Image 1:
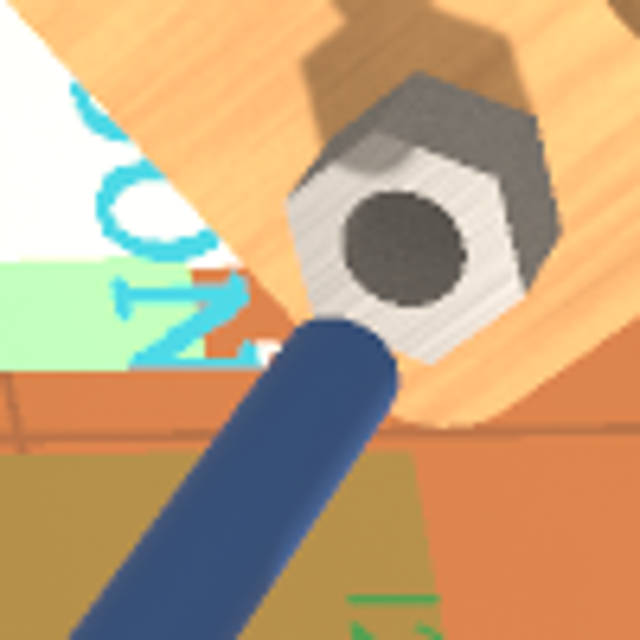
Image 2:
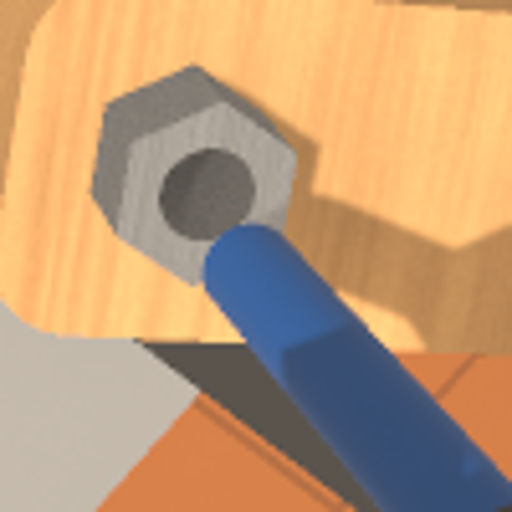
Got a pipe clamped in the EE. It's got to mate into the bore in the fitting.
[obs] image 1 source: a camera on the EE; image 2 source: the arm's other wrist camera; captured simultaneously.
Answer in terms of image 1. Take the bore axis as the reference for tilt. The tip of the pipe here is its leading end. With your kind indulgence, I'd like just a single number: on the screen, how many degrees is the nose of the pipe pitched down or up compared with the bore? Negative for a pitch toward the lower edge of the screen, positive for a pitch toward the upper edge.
+2.5°
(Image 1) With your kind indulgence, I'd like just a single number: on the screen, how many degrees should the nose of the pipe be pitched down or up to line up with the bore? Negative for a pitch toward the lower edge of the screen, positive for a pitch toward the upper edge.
-2.5°
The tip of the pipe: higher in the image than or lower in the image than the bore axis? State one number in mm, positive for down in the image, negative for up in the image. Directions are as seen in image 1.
0.5
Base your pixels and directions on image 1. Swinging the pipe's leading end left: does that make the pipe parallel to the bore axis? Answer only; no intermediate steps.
Yes
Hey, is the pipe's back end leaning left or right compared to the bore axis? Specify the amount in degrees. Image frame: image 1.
Left, 2.3°
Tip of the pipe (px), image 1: (340, 371)
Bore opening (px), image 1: (402, 249)
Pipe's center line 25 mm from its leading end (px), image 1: (185, 592)
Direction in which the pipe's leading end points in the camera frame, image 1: [0.44, -0.43, 0.79]
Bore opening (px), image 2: (207, 195)
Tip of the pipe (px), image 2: (248, 269)
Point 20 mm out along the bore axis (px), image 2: (274, 287)
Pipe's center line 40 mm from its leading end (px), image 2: (417, 464)
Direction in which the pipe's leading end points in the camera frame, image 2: [-0.38, -0.20, 0.90]
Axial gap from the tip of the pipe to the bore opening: 16.0 mm
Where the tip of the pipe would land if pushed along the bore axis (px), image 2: (197, 196)
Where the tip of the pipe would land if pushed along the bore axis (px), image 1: (413, 258)
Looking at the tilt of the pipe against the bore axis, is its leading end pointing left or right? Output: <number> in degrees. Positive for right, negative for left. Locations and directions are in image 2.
-0.7
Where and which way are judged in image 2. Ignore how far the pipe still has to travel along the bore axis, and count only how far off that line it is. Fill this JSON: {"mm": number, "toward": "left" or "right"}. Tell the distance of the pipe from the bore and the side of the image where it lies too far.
{"mm": 0.9, "toward": "left"}
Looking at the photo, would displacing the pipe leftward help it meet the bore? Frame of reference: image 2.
No
